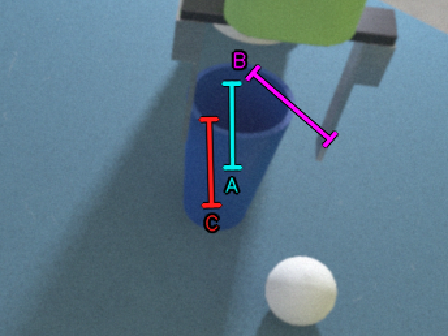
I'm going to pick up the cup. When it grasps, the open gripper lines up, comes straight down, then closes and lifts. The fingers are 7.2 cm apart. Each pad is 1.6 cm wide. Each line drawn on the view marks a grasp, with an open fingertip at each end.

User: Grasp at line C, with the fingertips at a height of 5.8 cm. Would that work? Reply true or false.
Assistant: false
